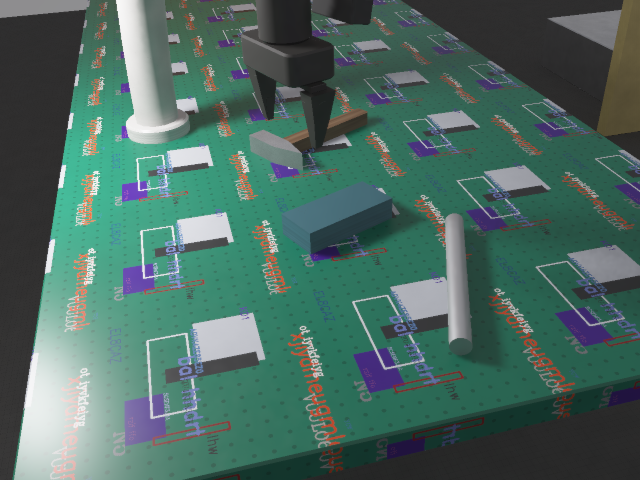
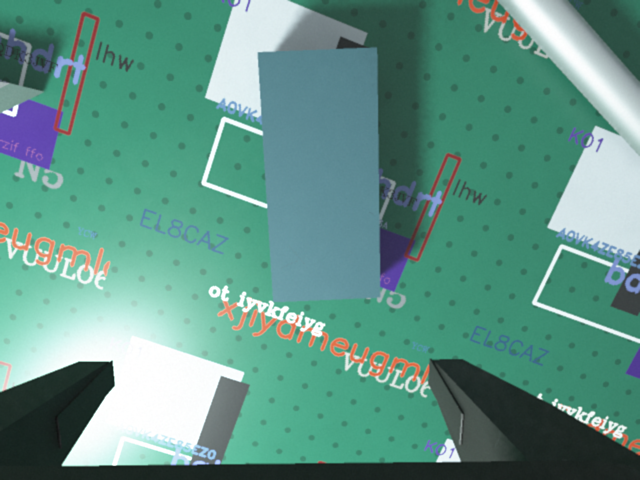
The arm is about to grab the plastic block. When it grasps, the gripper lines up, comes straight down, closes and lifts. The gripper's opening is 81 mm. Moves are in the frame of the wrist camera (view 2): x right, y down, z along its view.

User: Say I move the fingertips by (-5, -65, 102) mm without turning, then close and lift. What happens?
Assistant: A finger hits the plastic block on the way in.

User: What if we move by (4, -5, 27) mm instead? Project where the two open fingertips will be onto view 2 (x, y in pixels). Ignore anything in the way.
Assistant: (169, 331) and (421, 330)

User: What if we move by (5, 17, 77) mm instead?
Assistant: (212, 357) and (396, 356)
